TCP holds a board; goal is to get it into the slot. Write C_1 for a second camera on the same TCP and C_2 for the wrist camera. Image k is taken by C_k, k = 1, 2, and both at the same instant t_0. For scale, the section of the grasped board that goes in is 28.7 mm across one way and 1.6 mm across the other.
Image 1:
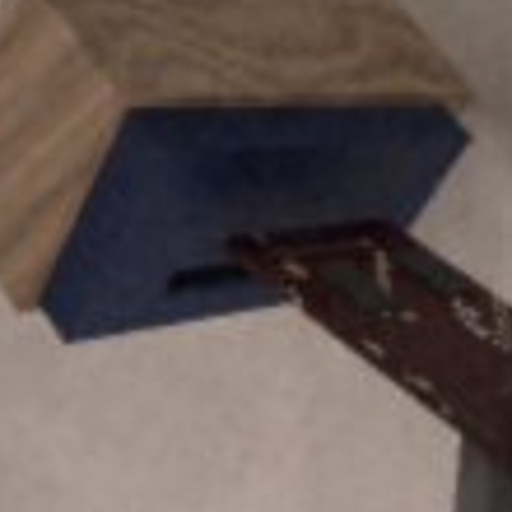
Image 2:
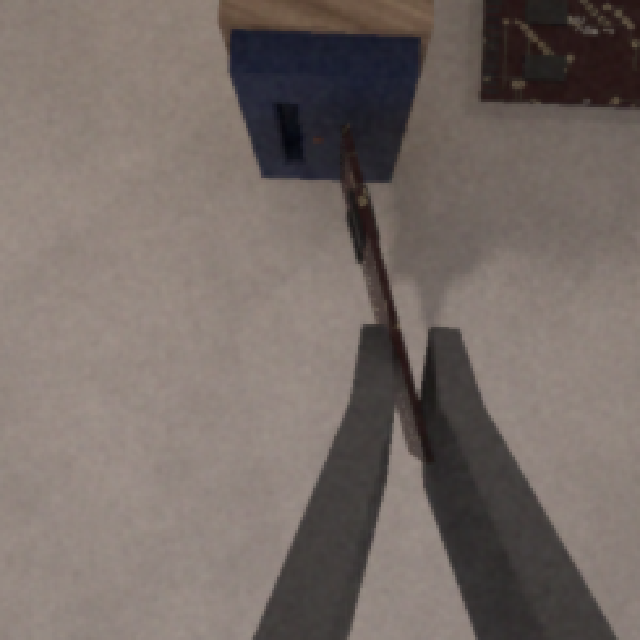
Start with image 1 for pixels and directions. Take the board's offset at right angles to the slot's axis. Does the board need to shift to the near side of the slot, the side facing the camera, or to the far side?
far
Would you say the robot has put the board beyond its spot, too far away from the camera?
No
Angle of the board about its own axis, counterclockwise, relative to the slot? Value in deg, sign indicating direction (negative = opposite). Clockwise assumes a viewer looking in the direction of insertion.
0
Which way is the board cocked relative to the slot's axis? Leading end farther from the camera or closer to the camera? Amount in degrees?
farther, 11 deg
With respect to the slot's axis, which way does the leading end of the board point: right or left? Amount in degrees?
left, 12 deg
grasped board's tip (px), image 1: (306, 230)
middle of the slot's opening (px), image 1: (263, 270)
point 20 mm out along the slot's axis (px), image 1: (349, 383)
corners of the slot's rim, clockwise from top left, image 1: (177, 273), (350, 248), (337, 267), (165, 295)
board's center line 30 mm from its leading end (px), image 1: (477, 356)
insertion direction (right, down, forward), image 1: [-0.59, -0.75, 0.29]
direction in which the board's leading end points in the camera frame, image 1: [-0.71, -0.55, 0.44]
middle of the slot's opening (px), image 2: (291, 137)
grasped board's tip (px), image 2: (343, 153)
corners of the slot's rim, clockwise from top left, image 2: (275, 104), (296, 105), (303, 164), (286, 163)
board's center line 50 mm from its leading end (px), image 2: (405, 399)
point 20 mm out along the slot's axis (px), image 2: (286, 237)
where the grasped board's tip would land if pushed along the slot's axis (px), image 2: (344, 137)
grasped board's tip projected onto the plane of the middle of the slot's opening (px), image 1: (292, 213)
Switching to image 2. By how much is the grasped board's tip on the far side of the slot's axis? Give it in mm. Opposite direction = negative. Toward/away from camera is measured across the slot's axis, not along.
-1.6
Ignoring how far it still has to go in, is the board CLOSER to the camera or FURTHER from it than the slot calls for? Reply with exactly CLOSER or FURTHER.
CLOSER
